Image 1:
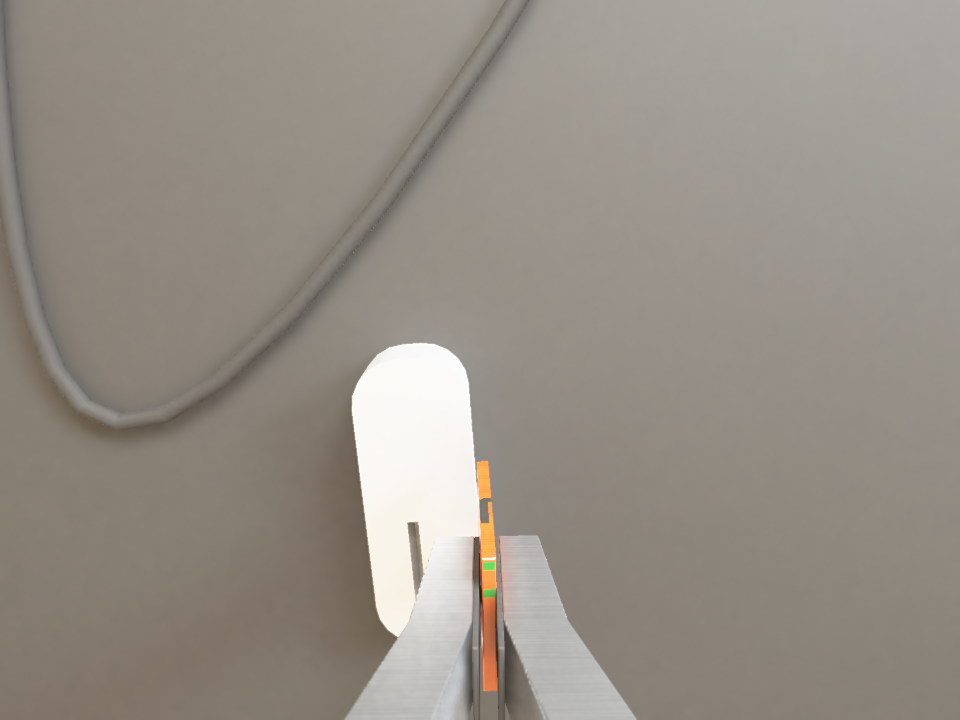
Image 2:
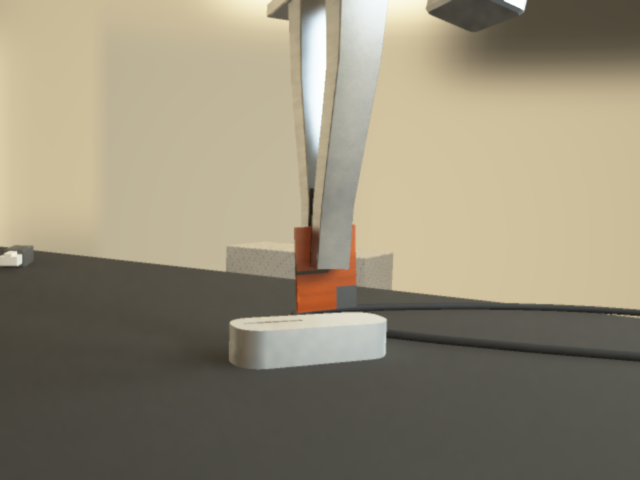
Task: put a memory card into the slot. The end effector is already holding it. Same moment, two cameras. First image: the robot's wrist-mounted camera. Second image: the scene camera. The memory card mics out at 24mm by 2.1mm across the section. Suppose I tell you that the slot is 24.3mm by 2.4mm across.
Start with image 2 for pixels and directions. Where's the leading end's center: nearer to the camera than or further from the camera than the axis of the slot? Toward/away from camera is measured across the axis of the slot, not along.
nearer

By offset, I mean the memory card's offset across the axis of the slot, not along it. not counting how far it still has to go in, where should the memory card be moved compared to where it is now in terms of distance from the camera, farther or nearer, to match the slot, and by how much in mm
farther, 7.4 mm

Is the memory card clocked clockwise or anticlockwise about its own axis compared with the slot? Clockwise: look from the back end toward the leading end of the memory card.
clockwise

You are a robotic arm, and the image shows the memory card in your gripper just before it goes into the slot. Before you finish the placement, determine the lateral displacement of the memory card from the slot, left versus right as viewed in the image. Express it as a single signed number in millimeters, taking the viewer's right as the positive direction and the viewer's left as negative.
+20.4 mm

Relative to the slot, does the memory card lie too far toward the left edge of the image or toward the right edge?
It lies too far toward the right edge.

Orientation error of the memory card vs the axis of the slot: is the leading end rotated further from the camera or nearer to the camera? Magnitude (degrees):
1.4° further

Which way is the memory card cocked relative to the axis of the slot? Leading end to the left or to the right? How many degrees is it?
3.4° right
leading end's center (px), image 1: (483, 516)
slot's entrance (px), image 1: (418, 573)
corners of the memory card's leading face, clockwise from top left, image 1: (476, 461), (487, 461), (488, 567), (478, 568)
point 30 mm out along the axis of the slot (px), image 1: (405, 672)
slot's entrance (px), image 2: (273, 321)
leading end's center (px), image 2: (326, 309)
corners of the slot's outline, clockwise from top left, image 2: (242, 323), (300, 319), (303, 320), (244, 324)
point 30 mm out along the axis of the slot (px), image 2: (275, 245)
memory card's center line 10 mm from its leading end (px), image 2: (326, 283)
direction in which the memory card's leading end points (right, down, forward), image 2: [0.02, 0.99, 0.11]
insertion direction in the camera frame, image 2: [-0.04, 1.00, 0.08]
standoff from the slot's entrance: 6.9 mm
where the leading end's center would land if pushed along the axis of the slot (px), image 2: (326, 327)
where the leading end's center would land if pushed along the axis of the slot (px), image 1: (482, 500)
